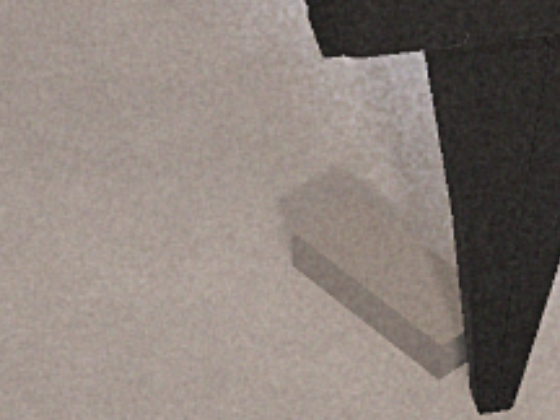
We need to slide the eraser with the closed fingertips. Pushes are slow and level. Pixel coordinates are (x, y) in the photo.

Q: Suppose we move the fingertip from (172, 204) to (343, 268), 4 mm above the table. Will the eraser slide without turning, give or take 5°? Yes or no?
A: Yes
